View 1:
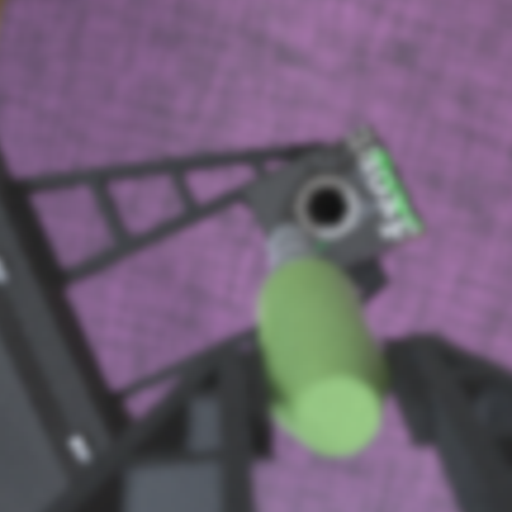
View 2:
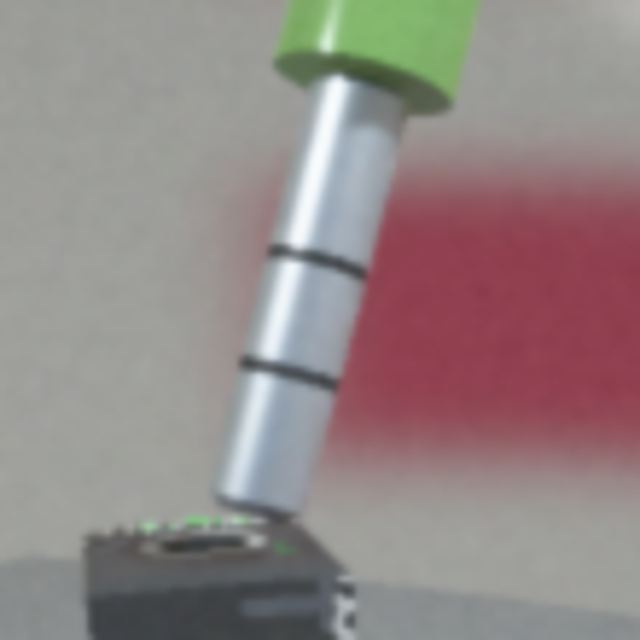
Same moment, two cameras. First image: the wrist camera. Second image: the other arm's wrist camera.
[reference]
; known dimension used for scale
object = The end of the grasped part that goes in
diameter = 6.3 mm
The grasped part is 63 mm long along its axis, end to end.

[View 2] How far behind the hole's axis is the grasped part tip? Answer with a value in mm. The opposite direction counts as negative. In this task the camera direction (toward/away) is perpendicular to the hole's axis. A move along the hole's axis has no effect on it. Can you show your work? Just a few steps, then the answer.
Leading end at (253, 515), hole at (203, 543)
Gap along the axis ≈ 2.8 mm
Pushed straight in, it lands at (256, 558)
Its miss has a component of 17.6 px toward the viewer
Scale that way ≈ 2.7 px/mm
Offset = 17.6 / 2.7 = 6.5 mm
Final answer: -6.5
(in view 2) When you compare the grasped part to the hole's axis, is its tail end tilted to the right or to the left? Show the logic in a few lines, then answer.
Leading end at (253, 515)
30 mm back along its center line: (363, 84)
If it were straight, that would be at (216, 57)
The difference has a component of 148.0 px to the right
At about 16.25 px/mm, that's 148.0 / 16.25 = 9.1 mm
Its tail end leans asin(9.1 / 30) = 18° that way, so its leading end points to the left
Final answer: right
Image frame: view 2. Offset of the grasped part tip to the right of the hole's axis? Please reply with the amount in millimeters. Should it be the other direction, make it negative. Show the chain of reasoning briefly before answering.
Leading end at (253, 515), hole at (203, 543)
Gap along the axis ≈ 2.8 mm
Pushed straight in, it lands at (256, 558)
Its miss has a component of 51.7 px to the right
Scale that way ≈ 14.96 px/mm
Offset = 51.7 / 14.96 = 3.5 mm
Final answer: 3.5
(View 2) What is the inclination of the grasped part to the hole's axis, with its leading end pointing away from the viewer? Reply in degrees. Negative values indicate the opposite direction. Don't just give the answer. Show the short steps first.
If it were straight, the grasped part would be seen about 81° from end-on
It's seen about 88° from end-on
Its tail end leans 88 - 81 = 7° away from the viewer, so its leading end points toward the viewer
Final answer: -7
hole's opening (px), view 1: (327, 207)
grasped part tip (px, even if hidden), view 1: (290, 244)
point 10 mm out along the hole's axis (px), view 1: (319, 204)
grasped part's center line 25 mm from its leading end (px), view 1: (304, 294)
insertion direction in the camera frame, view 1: [0.17, -0.16, 0.97]
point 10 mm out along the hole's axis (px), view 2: (191, 402)
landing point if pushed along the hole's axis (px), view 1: (293, 244)
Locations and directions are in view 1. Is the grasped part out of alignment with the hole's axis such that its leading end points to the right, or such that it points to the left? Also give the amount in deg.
left, 12 degrees
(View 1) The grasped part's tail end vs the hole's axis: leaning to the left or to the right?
right
